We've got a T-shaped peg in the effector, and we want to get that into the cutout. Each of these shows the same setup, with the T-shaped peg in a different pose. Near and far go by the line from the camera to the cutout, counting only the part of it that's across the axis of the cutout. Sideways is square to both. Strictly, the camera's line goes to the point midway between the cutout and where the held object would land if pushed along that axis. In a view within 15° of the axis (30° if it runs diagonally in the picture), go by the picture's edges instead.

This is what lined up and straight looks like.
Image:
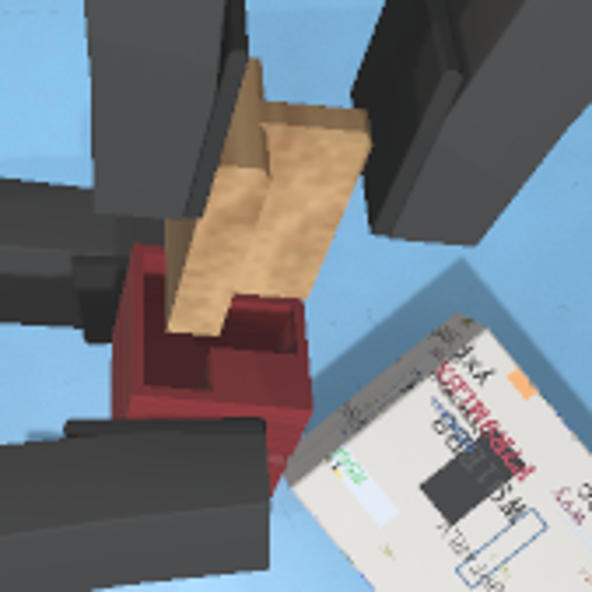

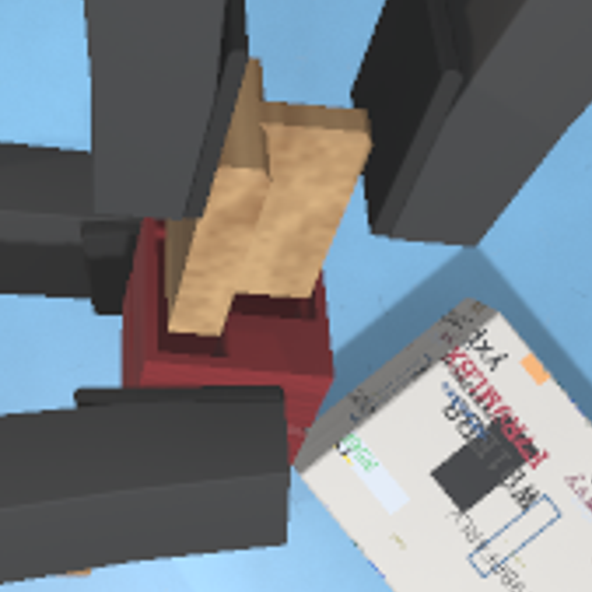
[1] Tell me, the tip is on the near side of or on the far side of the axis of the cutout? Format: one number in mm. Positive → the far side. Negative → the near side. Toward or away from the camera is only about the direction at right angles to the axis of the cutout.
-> 0.1
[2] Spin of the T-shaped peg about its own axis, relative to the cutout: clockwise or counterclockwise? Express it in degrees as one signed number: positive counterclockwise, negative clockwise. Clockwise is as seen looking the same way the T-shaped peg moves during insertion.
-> 0
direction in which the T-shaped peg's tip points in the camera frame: [-0.08, 0.66, 0.75]

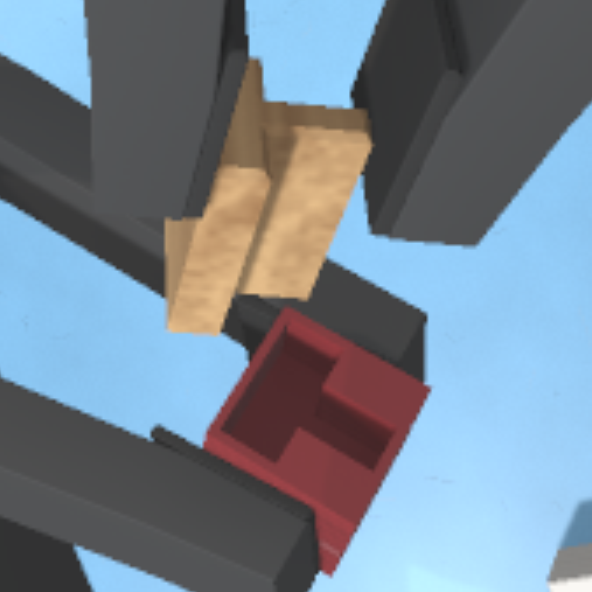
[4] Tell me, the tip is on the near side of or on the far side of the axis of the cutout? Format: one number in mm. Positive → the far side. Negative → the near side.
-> 1.9
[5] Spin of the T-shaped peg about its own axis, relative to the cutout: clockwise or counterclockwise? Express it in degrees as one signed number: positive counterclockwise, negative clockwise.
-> 32
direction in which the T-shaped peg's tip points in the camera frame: [-0.08, 0.67, 0.74]

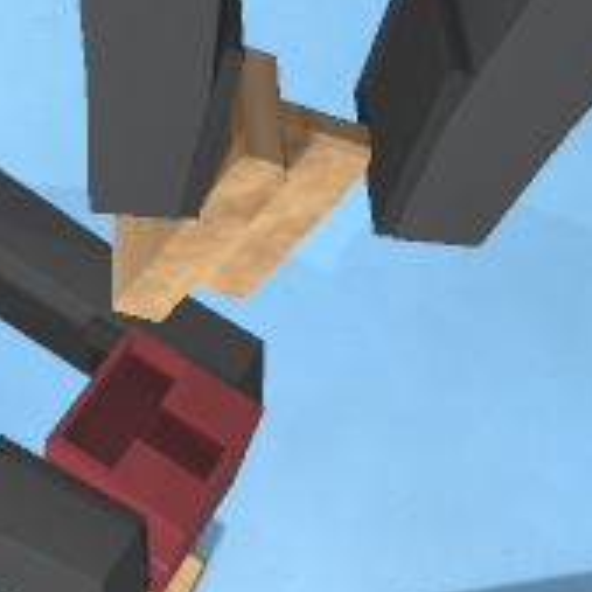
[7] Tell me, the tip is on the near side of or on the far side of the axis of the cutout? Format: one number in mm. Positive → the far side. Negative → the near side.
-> 1.8
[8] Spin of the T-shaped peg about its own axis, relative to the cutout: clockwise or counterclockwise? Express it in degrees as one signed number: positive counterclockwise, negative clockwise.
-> 32
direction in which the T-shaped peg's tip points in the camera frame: [-0.38, 0.61, 0.70]

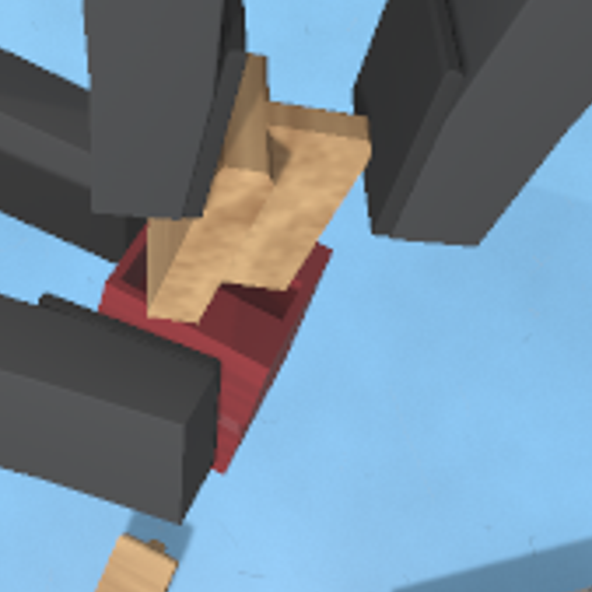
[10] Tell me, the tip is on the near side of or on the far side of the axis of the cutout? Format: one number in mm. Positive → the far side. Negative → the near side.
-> -4.0
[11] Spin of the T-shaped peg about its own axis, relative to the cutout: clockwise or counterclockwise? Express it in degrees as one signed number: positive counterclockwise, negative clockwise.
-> 27
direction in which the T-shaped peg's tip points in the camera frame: [-0.17, 0.61, 0.78]

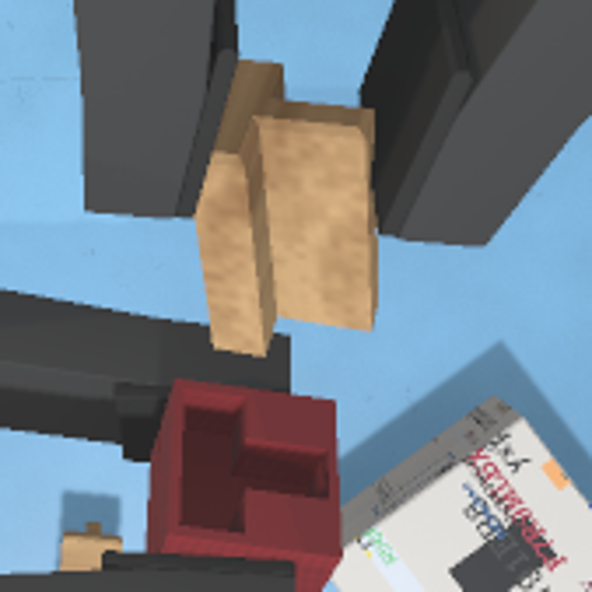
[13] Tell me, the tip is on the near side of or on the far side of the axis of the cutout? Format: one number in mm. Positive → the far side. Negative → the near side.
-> 4.9
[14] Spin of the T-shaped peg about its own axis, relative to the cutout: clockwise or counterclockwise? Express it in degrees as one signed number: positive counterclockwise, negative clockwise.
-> -14
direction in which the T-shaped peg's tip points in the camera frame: [0.17, 0.78, 0.60]

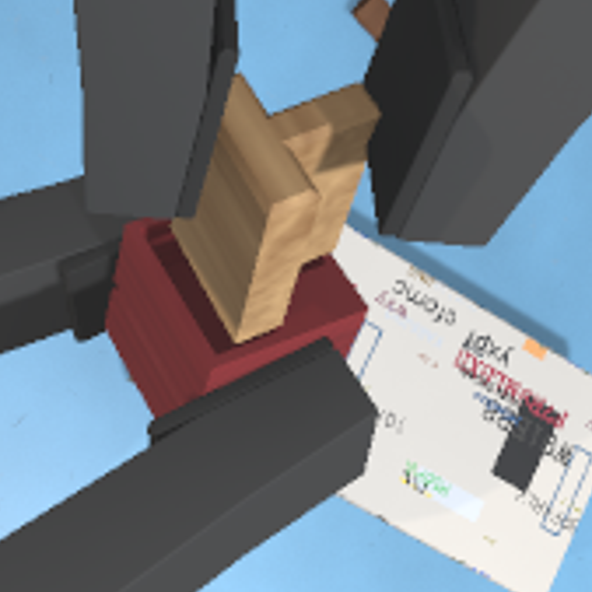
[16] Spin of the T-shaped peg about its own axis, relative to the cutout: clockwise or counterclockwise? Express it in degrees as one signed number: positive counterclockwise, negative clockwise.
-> -1
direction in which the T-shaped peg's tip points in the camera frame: [0.00, 0.58, 0.81]

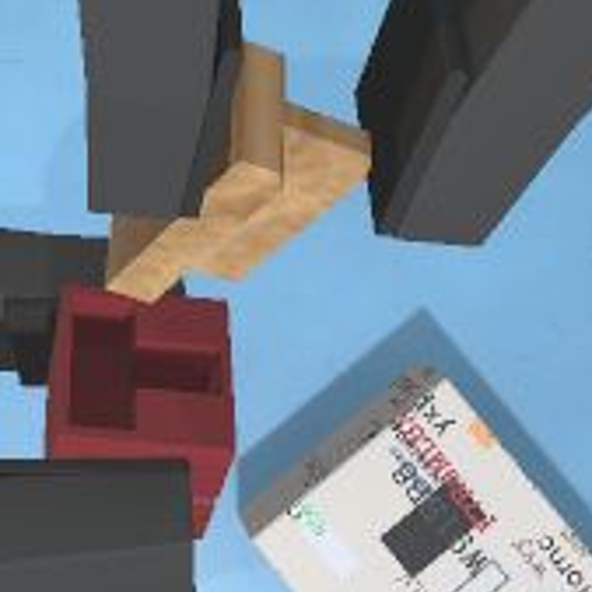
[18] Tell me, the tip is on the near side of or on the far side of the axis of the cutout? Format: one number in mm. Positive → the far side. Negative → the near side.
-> 4.9
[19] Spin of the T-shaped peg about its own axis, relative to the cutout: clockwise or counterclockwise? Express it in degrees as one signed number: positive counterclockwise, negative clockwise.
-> -2
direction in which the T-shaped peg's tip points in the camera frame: [-0.39, 0.52, 0.76]
